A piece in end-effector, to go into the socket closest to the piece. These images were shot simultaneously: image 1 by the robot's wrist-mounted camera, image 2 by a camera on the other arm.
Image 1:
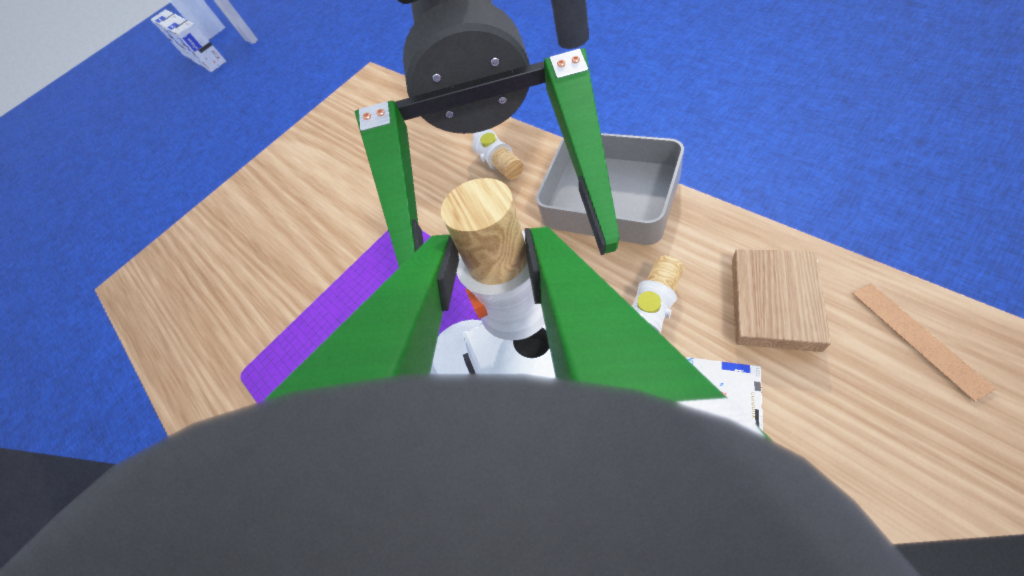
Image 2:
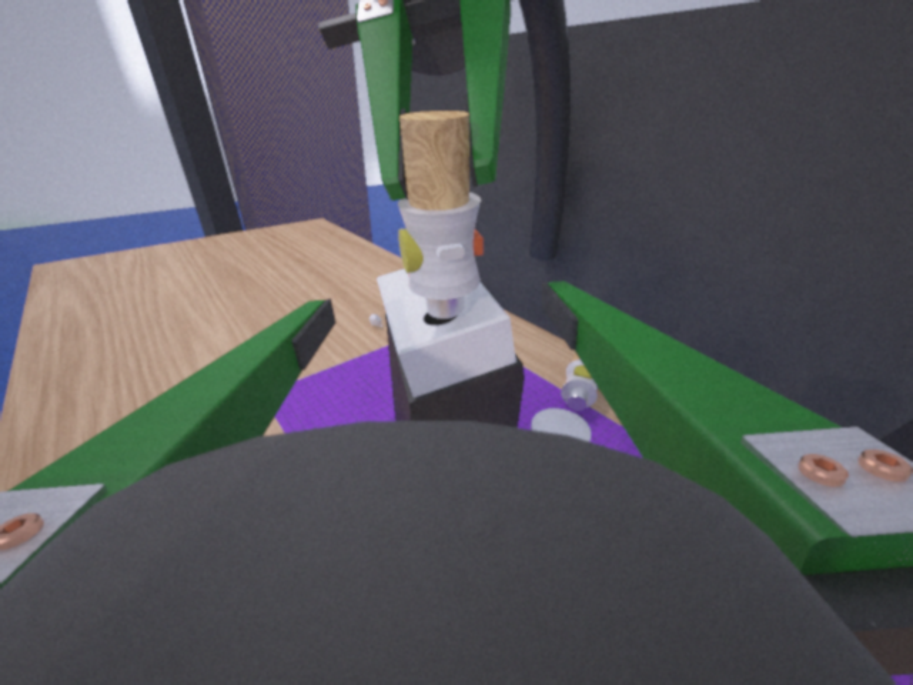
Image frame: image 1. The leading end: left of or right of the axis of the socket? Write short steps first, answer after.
Leading end at [521, 323], socket at [531, 340]
Gap along the axis ≈ 7.0 mm
Pushed straight in, it lands at [521, 331]
Its miss has a component of 10.0 px left
Scale that way ≈ 2.1 px/mm
Offset = 10.0 / 2.1 = 4.8 mm
Answer: left

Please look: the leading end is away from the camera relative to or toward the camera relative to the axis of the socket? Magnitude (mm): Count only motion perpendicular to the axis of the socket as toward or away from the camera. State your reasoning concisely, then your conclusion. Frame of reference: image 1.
Image 1: leading end at [521, 323], socket at [531, 340]
Image 2: leading end at [445, 308], socket at [440, 315]
Let g be the gap along the axis, d the offset away from image 1's camera, and s the offset to the right in image 1
s ≈ -4.8 mm
In image 1 it looks 8.1 mm out along the axis: 0.48 g + 0.88 d + 0.02 s = 8.1
In image 2 it looks 2.7 mm out along the axis: 0.86 g - 0.49 d + 0.14 s = 2.7
Solving: g = 7.0 mm, d = 5.5 mm
Answer: away, 5.5 mm

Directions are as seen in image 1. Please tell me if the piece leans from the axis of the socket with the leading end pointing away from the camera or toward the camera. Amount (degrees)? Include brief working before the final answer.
Leading end at [521, 323]
50 mm back along its center line: [496, 257]
If it were straight, that would be at [517, 254]
The difference has a component of 0.8 px toward the camera
At about 2.07 px/mm, that's 0.8 / 2.07 = 0.4 mm
Its rear end leans asin(0.4 / 50) = 0° that way
Answer: 0 degrees

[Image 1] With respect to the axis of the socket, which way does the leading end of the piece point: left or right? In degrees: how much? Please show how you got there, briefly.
Leading end at [521, 323]
50 mm back along its center line: [496, 257]
If it were straight, that would be at [517, 254]
The difference has a component of 21.9 px left
At about 2.68 px/mm, that's 21.9 / 2.68 = 8.2 mm
Its rear end leans asin(8.2 / 50) = 9° that way, so its leading end points right
Answer: right, 9 degrees
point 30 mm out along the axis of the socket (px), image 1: [531, 306]
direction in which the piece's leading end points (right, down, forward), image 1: [0.20, 0.56, 0.80]
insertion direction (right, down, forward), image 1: [0.04, 0.58, 0.81]
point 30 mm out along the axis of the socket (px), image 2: [425, 258]
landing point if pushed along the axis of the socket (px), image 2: [448, 320]

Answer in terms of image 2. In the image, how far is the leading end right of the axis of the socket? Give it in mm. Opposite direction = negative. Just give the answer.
3.1

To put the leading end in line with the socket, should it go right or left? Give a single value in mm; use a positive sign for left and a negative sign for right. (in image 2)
3.1

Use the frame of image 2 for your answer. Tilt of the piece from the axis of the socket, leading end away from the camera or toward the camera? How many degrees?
away, 2 degrees

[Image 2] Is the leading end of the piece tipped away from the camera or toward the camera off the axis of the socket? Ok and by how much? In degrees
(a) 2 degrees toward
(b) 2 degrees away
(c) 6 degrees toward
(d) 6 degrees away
b
